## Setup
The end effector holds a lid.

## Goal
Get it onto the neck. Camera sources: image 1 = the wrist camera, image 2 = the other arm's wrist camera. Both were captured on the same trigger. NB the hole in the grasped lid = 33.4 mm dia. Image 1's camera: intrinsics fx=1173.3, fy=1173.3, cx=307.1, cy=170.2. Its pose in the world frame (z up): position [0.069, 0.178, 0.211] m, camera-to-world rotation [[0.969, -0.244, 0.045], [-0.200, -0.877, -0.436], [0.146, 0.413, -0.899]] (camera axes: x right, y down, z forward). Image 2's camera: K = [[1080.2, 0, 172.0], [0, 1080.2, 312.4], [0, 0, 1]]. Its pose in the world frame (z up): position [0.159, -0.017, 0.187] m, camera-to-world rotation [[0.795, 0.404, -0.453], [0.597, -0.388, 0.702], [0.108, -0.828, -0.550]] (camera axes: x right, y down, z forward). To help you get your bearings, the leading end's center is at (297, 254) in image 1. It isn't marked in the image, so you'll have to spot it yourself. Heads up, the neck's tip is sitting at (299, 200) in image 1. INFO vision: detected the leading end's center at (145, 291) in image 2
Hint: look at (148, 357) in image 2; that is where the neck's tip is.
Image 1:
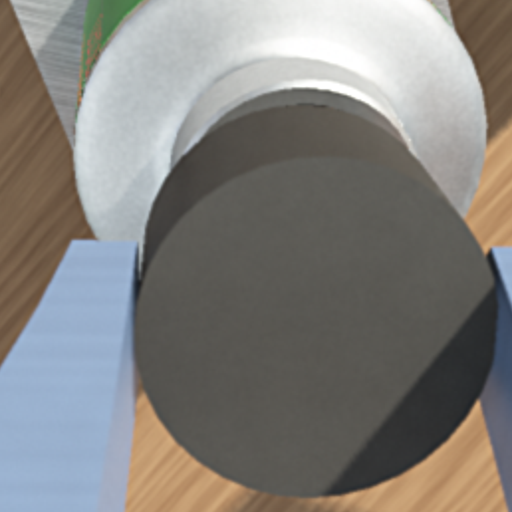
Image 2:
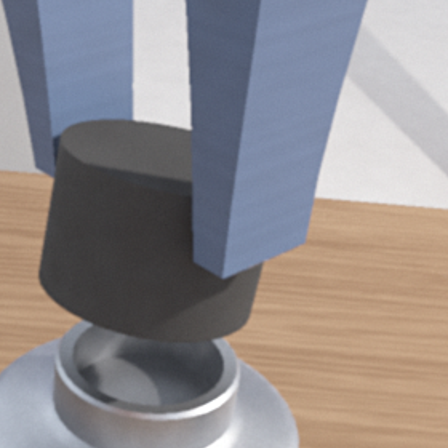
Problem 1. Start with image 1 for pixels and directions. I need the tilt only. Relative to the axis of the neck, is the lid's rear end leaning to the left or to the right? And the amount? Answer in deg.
0 deg
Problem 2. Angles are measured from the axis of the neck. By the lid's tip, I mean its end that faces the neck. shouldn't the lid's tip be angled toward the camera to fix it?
yes
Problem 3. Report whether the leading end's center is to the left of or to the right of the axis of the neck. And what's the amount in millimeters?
Left, 2.2 mm
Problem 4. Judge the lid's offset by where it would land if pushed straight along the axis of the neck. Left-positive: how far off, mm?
2.2 mm
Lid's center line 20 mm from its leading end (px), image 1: (315, 318)
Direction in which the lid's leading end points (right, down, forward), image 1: [-0.10, -0.26, 0.96]
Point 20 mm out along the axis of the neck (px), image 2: (160, 259)
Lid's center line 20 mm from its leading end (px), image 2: (168, 179)
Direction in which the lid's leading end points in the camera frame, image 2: [-0.20, 0.89, 0.42]
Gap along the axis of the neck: 12.8 mm
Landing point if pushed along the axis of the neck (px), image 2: (138, 352)
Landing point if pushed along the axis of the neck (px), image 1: (283, 206)
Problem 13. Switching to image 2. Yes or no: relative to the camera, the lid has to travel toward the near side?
Yes
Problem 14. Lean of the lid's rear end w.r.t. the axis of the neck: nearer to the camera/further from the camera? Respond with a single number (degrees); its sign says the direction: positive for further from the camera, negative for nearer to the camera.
8
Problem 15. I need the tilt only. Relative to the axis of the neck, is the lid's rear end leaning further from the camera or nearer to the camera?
Further
